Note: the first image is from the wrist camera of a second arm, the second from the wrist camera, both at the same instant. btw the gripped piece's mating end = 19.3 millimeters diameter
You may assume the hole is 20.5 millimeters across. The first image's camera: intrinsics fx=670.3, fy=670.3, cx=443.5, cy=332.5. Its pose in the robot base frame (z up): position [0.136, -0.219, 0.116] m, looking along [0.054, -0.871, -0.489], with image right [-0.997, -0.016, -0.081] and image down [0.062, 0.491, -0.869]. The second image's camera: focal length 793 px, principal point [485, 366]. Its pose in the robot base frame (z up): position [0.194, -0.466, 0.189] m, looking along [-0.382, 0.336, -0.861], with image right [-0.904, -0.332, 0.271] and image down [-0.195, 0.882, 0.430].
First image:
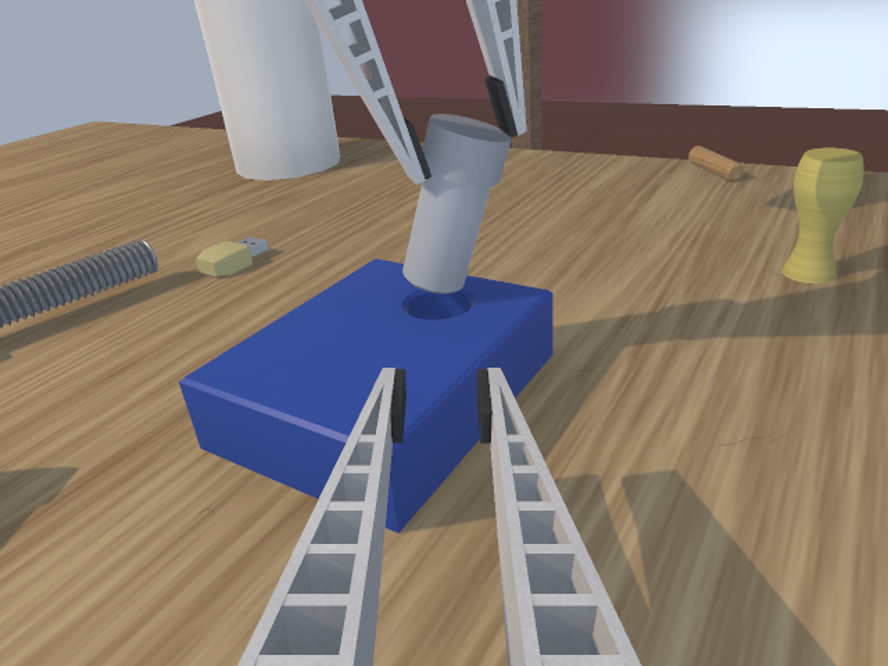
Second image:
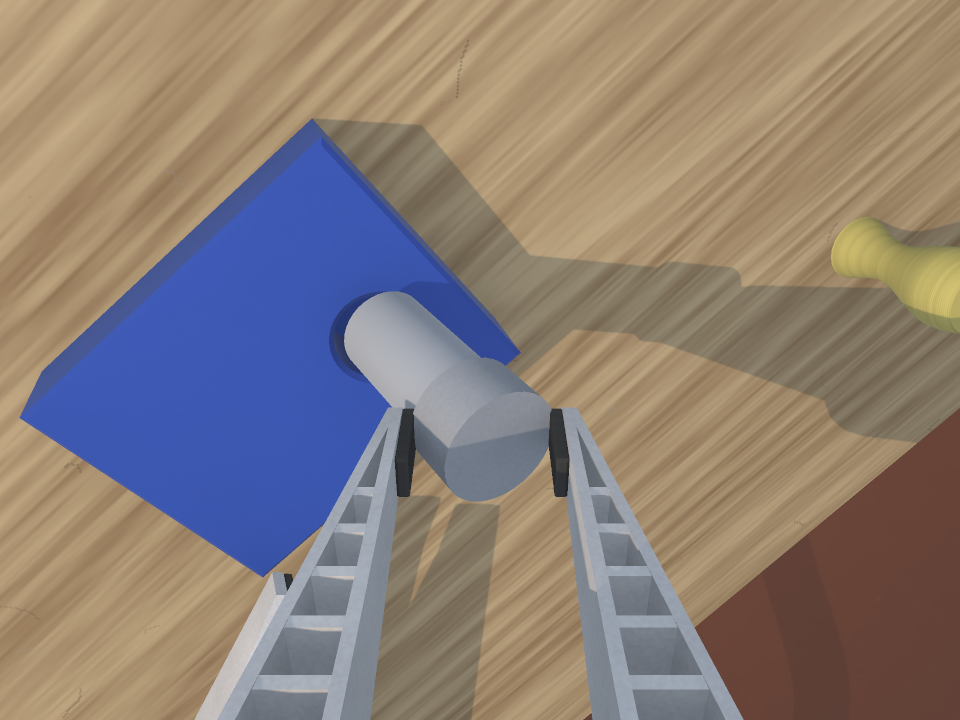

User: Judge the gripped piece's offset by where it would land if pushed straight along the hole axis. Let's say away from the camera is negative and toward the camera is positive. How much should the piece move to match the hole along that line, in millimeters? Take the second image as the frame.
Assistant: -4.4 mm
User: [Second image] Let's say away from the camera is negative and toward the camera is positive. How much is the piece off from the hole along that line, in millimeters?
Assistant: +4.4 mm
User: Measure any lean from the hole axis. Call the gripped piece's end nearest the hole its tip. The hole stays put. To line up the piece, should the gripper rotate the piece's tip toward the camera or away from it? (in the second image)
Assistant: Rotate the tip 11° away from the camera.
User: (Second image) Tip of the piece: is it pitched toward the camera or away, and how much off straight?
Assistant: Toward, 11°
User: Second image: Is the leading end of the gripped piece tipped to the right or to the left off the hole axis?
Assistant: left
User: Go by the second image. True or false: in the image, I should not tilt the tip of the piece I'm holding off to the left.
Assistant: True
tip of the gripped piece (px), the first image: [432, 279]
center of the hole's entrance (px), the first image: [438, 301]
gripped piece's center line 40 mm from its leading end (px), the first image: [464, 153]
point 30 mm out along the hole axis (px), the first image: [429, 207]
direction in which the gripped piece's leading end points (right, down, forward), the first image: [-0.23, 0.84, 0.49]
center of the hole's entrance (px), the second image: [379, 338]
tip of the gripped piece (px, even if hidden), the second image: [383, 329]
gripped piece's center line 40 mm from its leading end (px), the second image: [479, 426]
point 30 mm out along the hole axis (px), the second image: [404, 400]
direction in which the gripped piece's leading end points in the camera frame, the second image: [-0.53, -0.48, 0.70]
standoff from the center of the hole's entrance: 5.5 mm
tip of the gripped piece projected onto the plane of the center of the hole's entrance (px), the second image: [379, 320]
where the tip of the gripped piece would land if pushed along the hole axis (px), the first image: [434, 295]
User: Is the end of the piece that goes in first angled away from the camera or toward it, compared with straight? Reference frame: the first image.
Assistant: away
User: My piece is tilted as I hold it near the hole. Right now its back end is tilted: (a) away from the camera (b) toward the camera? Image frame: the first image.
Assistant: b
